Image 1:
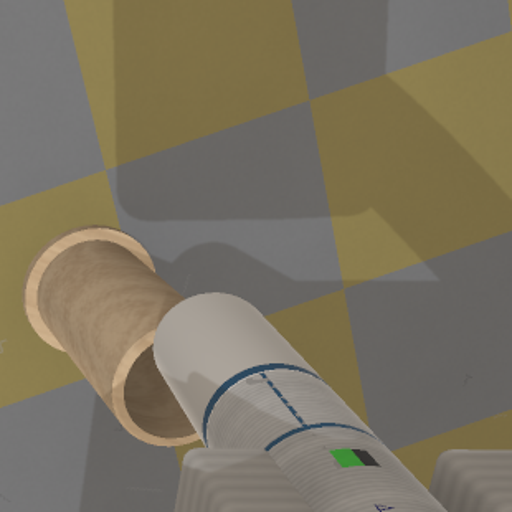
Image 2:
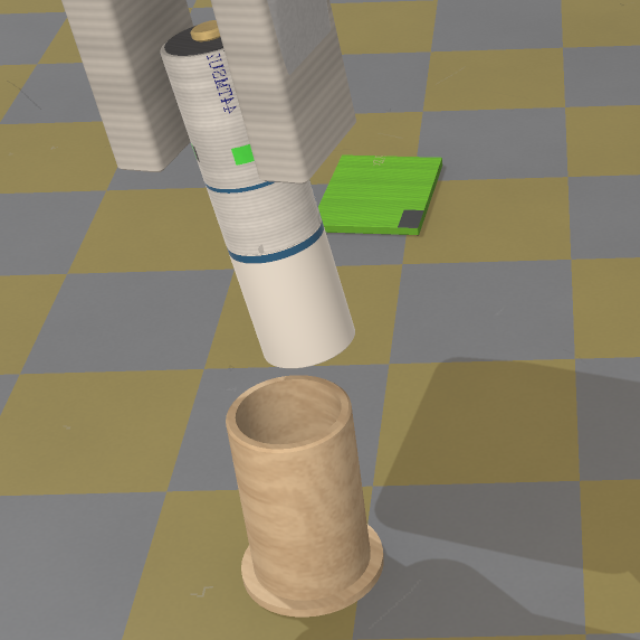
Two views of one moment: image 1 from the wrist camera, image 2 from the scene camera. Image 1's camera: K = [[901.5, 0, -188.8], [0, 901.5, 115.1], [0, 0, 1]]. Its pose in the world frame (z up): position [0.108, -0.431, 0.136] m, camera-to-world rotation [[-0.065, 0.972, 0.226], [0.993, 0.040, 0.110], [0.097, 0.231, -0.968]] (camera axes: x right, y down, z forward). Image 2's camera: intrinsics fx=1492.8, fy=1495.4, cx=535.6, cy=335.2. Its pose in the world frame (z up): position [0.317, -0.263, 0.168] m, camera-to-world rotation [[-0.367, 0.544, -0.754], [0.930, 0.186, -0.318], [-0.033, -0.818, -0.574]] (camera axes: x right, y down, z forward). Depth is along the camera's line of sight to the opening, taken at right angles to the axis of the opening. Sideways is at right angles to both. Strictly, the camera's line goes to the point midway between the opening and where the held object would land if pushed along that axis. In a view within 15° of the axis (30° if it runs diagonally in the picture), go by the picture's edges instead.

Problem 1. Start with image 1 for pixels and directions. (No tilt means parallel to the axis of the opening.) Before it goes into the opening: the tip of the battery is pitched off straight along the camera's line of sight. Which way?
Away from the lens

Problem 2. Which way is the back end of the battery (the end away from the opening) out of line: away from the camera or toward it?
Toward it

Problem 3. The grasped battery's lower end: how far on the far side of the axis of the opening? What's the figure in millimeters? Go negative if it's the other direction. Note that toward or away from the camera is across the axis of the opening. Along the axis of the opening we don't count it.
-7
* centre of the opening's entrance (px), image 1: [180, 386]
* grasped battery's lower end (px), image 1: [210, 343]
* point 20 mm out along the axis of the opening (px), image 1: [266, 478]
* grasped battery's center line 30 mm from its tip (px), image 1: [323, 492]
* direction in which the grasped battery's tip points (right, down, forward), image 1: [0.07, -0.22, 0.97]
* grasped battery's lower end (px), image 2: [310, 344]
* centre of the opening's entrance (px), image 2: [288, 410]
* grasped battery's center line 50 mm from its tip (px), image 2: [210, 35]
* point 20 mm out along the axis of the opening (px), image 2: [270, 299]
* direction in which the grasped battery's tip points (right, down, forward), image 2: [0.19, 0.84, 0.51]
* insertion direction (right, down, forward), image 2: [0.03, 0.82, 0.57]
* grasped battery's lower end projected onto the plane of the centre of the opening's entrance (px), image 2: [314, 375]
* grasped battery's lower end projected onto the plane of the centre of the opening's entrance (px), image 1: [186, 322]
